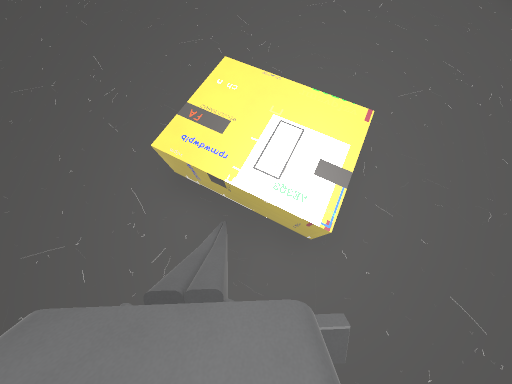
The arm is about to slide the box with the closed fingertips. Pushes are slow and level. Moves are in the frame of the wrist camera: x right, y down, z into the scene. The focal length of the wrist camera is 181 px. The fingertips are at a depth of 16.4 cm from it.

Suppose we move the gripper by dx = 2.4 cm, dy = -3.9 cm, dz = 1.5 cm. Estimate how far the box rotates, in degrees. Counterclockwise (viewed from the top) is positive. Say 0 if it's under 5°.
0
